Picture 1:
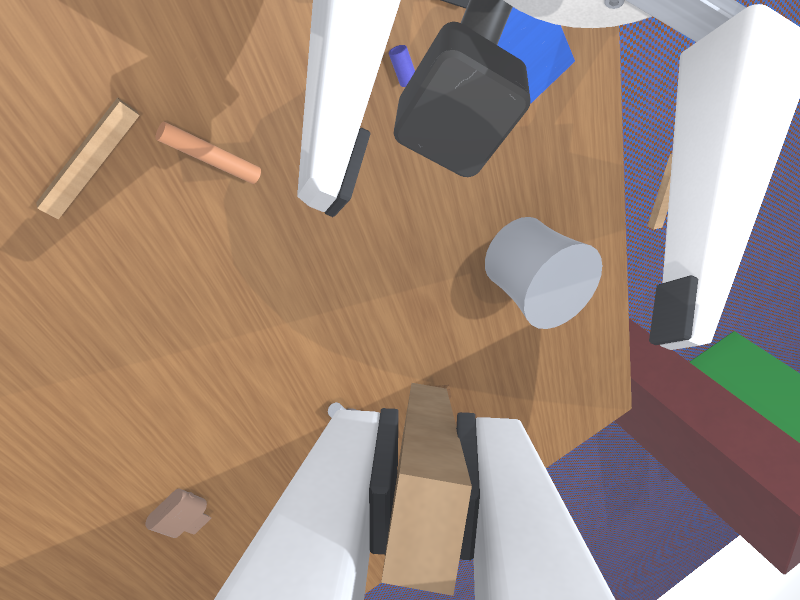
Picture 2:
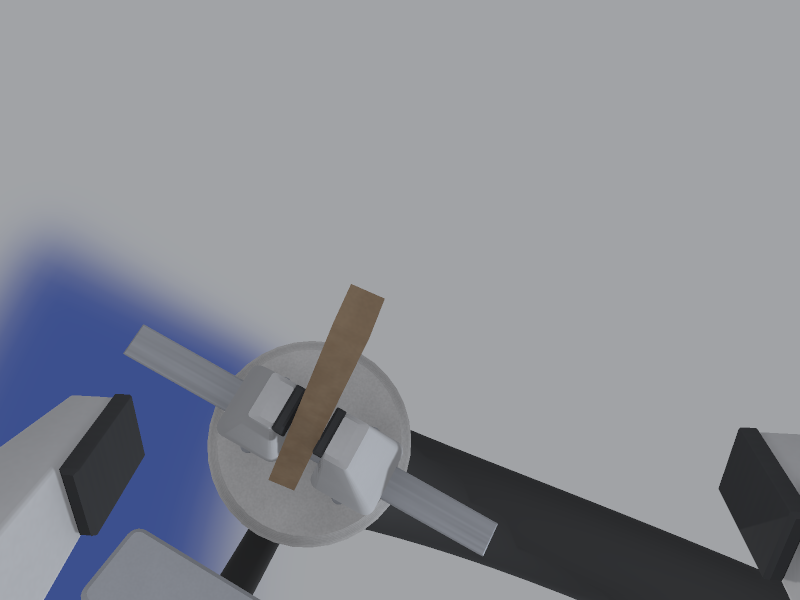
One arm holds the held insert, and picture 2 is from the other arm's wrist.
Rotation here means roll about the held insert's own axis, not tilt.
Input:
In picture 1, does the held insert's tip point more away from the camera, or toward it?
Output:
Away
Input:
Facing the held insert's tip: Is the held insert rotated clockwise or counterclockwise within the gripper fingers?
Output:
Counterclockwise
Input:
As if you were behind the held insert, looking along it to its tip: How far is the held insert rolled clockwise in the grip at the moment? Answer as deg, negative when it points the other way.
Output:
7
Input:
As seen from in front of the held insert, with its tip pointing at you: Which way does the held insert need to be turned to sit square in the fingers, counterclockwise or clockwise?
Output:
Clockwise
